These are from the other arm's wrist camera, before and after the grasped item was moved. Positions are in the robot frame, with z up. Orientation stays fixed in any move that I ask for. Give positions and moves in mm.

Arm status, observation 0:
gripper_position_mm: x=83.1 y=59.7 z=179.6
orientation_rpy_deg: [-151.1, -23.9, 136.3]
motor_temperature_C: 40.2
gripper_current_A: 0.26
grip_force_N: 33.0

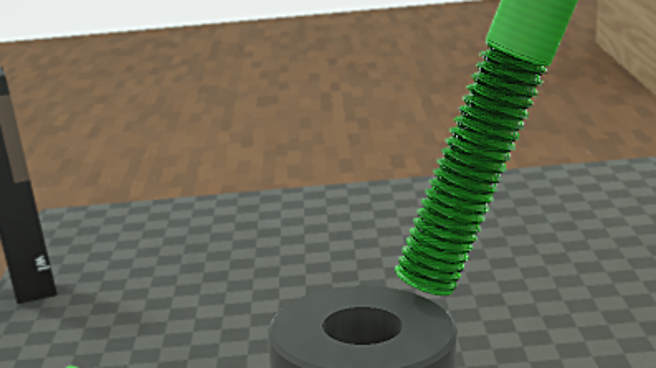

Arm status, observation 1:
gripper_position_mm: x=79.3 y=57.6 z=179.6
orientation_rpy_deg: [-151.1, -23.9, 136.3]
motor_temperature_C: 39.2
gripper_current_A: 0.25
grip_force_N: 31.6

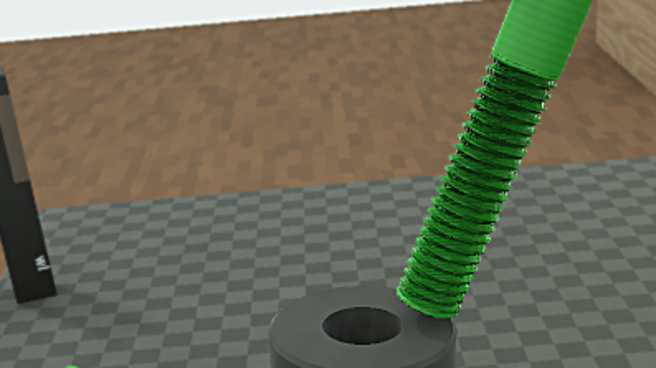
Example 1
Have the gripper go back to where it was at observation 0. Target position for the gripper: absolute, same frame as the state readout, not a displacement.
x=83.1 y=59.7 z=179.6

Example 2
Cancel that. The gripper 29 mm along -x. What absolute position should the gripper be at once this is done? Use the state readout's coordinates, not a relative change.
x=50.3 y=57.6 z=179.6
